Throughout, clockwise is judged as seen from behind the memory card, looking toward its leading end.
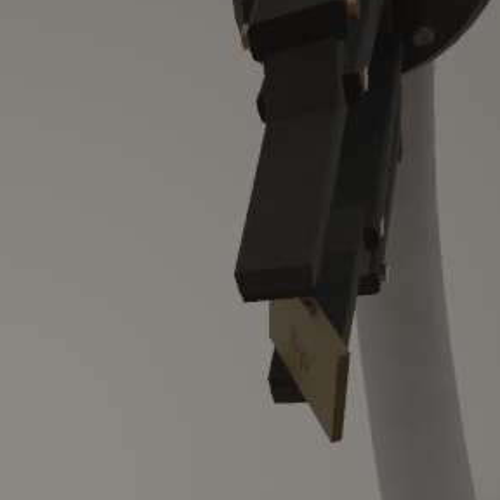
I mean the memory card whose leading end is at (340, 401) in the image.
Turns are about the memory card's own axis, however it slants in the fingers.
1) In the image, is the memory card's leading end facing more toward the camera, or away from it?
Toward
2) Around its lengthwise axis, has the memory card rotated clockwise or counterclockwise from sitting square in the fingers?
Counterclockwise
